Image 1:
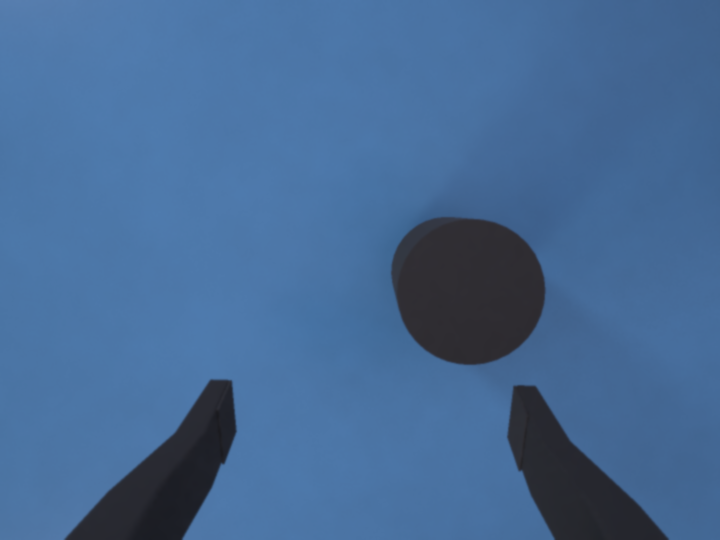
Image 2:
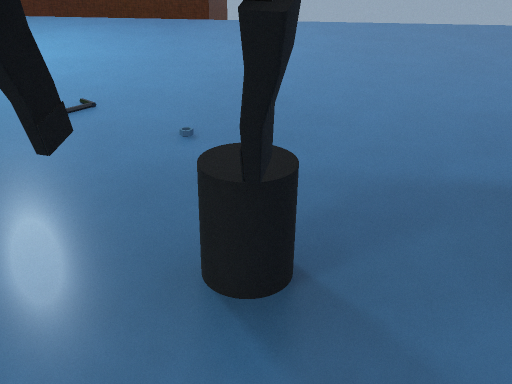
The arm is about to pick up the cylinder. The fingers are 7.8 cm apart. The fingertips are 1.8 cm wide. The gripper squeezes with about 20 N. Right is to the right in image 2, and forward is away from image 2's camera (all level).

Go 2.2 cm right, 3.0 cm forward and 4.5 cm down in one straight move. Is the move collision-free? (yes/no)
no
